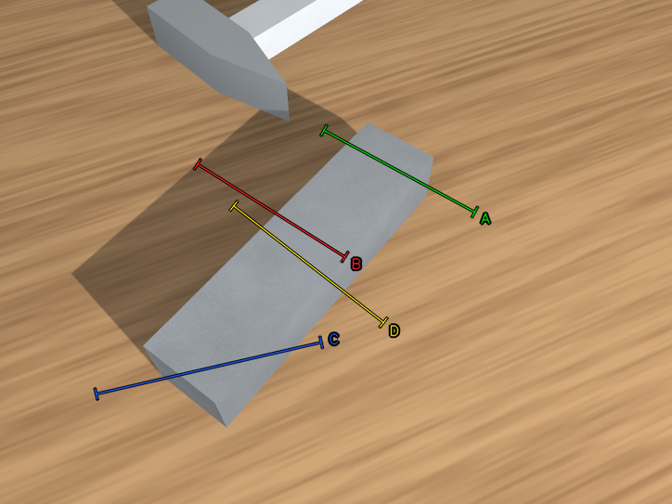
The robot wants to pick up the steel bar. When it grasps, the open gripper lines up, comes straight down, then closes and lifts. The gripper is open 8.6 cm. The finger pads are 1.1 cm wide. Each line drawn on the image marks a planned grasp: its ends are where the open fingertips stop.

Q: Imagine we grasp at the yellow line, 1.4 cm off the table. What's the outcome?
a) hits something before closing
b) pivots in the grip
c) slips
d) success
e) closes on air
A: d
